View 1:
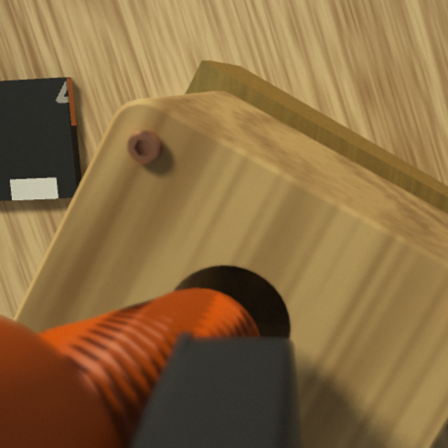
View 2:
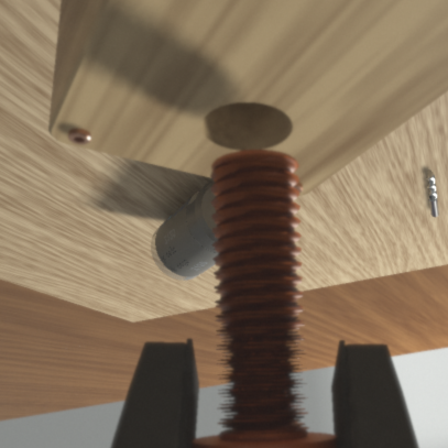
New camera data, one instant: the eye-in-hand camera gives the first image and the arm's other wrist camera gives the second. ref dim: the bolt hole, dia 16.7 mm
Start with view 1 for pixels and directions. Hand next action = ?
Swing the held bolt's rear end 10° down in the image, pivoting on its tip. Move the held bolt 1 mm right and 1 mm up in the image. Then guide it straight in.
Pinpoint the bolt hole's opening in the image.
[227, 326]
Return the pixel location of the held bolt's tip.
[199, 351]
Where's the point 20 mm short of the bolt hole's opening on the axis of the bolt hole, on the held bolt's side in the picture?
[176, 390]
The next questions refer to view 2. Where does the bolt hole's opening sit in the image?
[247, 128]
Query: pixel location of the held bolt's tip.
[254, 163]
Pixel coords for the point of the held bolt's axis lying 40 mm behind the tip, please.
[261, 388]
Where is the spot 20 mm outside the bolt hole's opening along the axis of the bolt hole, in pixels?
[246, 229]
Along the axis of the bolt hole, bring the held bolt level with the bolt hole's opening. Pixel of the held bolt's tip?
[254, 126]
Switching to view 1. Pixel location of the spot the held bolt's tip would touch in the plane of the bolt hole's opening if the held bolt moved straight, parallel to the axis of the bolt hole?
[217, 330]
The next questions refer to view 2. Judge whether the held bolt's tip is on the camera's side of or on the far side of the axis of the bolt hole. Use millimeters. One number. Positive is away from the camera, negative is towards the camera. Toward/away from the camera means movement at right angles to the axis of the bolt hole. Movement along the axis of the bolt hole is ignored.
-1
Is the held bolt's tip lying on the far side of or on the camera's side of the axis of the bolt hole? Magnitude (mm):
Camera's side, 1 mm
